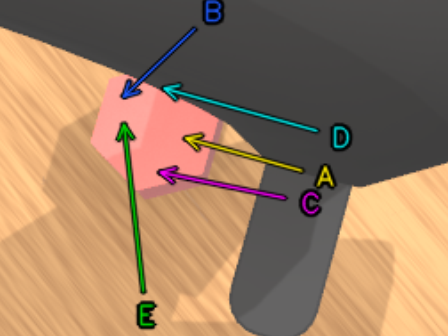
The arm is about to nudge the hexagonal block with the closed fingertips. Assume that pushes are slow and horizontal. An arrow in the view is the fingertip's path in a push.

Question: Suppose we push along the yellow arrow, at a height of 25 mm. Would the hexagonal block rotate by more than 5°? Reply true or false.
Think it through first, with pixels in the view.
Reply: The push goes from (301, 170) to (186, 138).
In the view, it goes mostly left.
The center of mass is at (159, 133).
The push's line passes through the center of mass.
Pushing left, through the center of mass, slides it with almost no turn.
Answer: false
